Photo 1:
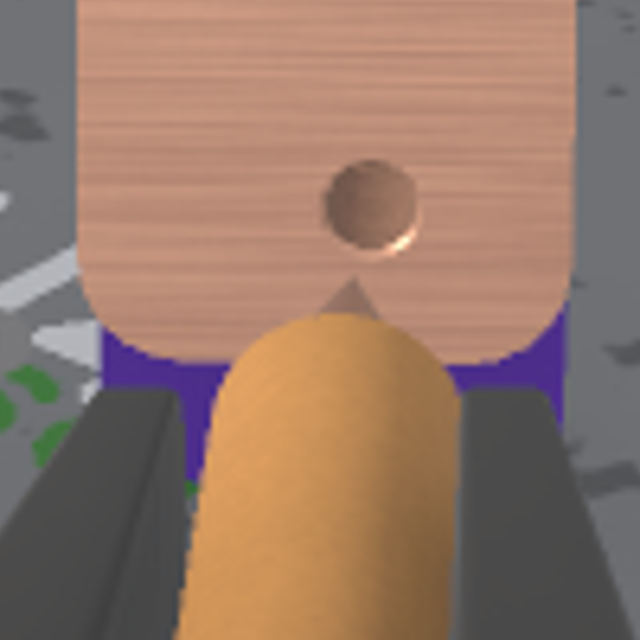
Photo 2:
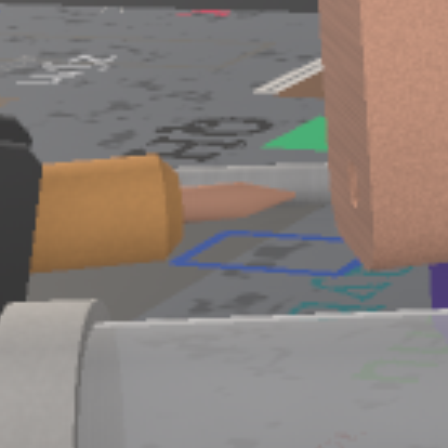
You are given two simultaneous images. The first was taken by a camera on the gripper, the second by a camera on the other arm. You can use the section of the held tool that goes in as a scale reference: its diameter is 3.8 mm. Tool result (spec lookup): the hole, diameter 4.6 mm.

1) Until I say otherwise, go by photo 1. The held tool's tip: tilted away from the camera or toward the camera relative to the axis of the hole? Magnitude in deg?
1° away
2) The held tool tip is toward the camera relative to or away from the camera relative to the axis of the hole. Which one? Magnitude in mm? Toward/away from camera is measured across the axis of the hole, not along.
0.8 mm away
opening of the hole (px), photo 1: (370, 209)
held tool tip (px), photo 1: (352, 283)
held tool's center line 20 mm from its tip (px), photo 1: (332, 495)
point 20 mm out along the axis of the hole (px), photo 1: (355, 412)
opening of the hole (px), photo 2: (353, 182)
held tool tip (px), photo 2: (294, 194)
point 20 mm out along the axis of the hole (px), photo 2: (167, 203)
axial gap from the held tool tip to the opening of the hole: 6.3 mm
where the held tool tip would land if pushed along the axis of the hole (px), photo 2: (352, 188)
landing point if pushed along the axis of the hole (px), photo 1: (357, 223)
